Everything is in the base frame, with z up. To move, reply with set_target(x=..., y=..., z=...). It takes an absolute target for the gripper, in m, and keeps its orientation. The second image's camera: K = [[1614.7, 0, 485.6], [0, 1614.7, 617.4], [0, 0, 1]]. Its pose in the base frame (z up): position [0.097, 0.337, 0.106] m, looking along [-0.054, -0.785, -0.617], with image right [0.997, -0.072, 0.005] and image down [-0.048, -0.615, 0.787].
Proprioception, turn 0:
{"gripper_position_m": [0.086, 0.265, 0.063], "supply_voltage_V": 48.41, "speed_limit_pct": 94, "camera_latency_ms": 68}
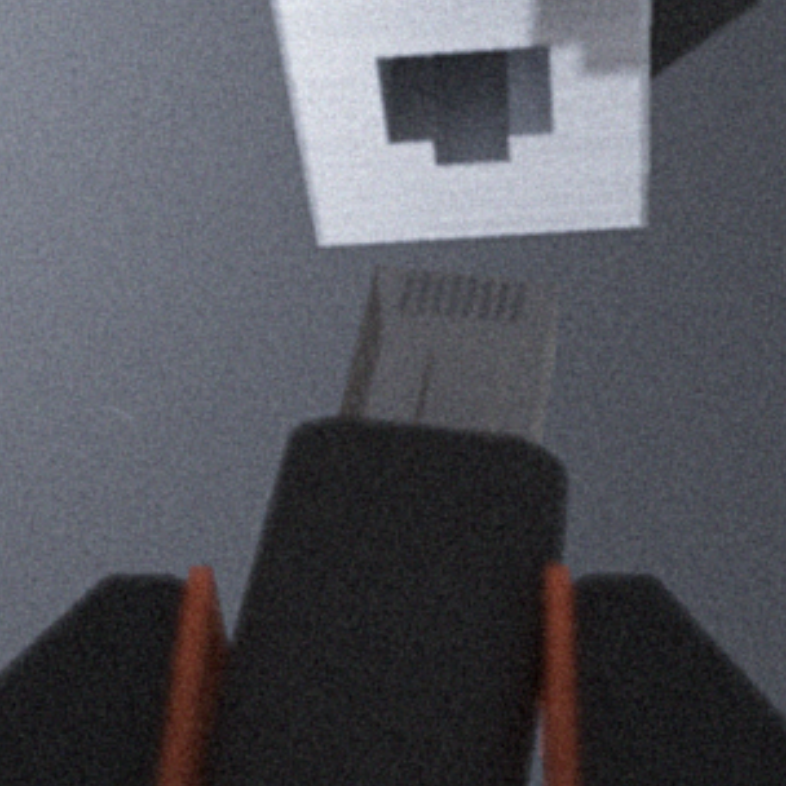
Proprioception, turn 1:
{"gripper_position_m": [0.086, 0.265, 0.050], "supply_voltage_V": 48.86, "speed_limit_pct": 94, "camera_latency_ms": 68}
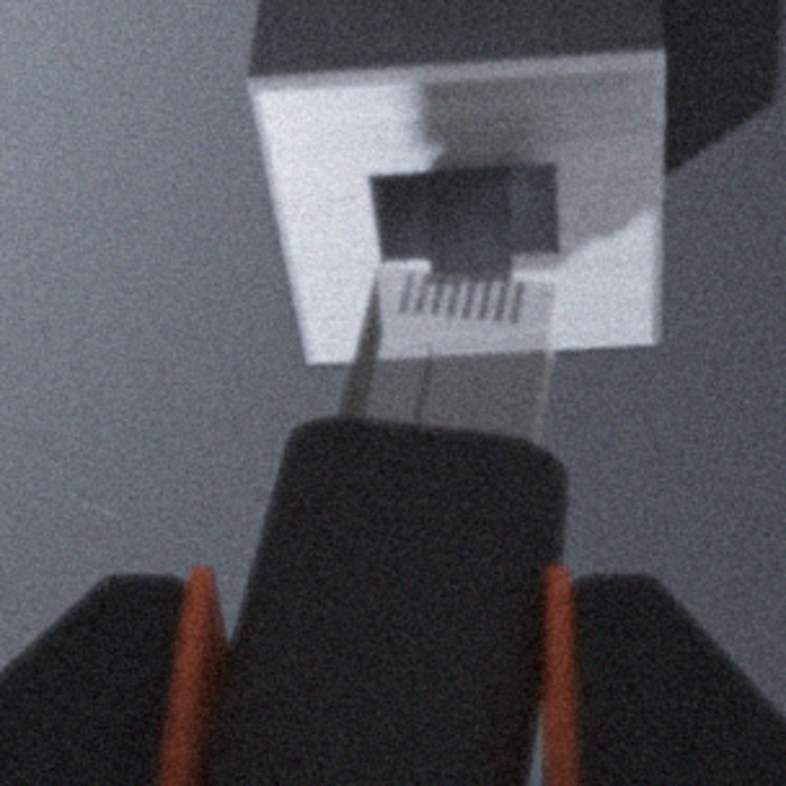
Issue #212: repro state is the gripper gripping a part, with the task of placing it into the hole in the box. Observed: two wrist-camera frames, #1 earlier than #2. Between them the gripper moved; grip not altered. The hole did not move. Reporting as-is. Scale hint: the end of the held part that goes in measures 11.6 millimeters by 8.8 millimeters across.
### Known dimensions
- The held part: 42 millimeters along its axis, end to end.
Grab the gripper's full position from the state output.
[0.086, 0.265, 0.050]
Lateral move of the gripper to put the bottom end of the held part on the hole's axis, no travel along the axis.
set_target(x=0.086, y=0.267, z=0.050)
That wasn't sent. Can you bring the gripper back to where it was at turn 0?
set_target(x=0.086, y=0.265, z=0.063)
